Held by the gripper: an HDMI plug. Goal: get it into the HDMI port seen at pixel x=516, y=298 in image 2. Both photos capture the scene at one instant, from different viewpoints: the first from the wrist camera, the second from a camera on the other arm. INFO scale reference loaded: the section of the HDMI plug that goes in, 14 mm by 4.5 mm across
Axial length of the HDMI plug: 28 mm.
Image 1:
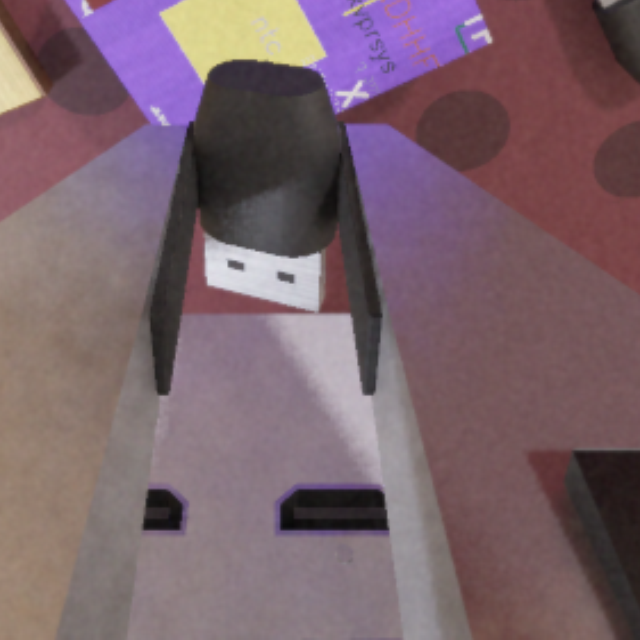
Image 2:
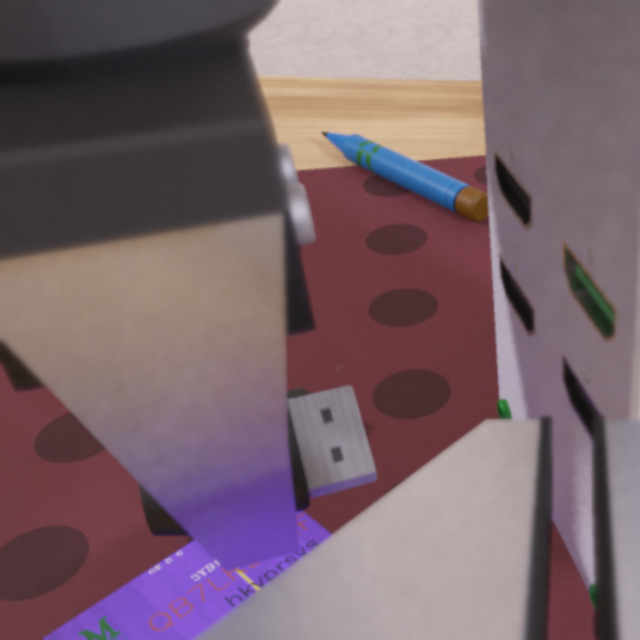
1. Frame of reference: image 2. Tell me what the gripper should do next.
Roll the HDMI plug 20 deg anticlockwise, as seen from its rear end. Shift the HDMI plug 14 mm toward the top of the picture. Then slide it straight in.
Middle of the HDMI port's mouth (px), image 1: (339, 509)
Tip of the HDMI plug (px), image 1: (267, 286)
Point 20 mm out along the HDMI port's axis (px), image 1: (347, 393)
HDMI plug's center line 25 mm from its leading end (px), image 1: (265, 103)
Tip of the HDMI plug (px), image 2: (364, 434)
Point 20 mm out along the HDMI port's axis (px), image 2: (380, 327)
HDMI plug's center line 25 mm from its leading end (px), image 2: (171, 483)
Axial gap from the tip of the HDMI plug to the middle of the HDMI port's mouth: 25 mm
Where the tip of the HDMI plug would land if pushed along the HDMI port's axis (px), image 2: (538, 392)
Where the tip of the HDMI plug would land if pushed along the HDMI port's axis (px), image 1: (267, 430)
